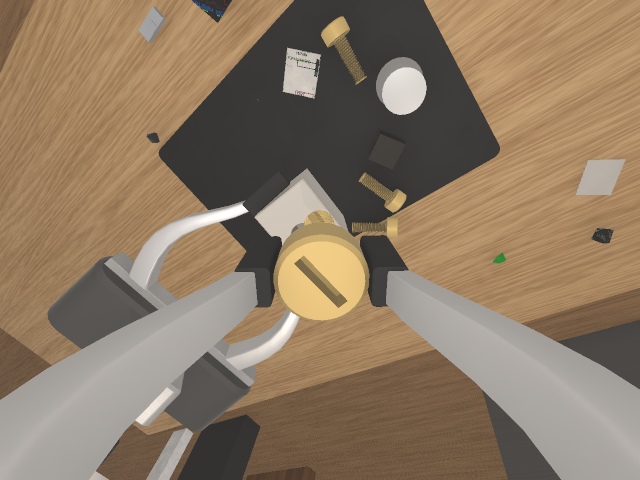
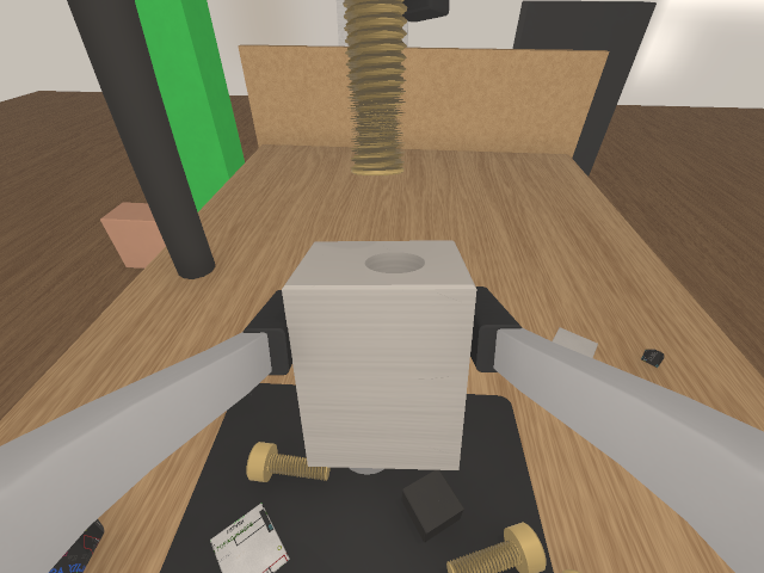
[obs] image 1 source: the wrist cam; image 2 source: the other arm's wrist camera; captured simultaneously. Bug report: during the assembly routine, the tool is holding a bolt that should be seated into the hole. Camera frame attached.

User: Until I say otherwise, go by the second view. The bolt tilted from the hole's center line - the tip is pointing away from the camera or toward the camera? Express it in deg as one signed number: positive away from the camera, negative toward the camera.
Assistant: 0
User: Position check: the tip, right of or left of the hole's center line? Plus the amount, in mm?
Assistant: Left, 4.5 mm
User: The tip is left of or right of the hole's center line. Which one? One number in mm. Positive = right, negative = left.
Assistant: -4.5
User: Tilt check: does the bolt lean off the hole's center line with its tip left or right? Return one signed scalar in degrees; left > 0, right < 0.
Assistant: 0
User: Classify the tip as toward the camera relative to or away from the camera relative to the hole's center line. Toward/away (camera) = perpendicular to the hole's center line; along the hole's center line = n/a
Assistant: Away
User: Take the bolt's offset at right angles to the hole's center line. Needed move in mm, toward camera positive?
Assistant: 15.4 mm
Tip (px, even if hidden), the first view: [319, 224]
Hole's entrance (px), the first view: [304, 236]
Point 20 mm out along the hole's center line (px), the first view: [302, 247]
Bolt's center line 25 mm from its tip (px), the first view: [319, 240]
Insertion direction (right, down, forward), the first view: [0.01, -0.33, 0.94]
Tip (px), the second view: [377, 172]
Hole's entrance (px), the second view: [394, 262]
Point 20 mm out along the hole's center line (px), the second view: [394, 187]
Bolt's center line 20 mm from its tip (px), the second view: [376, 94]
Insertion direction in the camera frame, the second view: [0.02, 0.91, 0.42]
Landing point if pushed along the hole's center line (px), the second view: [379, 245]
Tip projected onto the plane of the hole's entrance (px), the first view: [319, 214]
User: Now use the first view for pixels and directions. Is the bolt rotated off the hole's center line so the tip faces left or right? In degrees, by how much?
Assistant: Left, 1°
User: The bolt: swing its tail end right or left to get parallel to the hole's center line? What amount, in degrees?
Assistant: Left, 1°
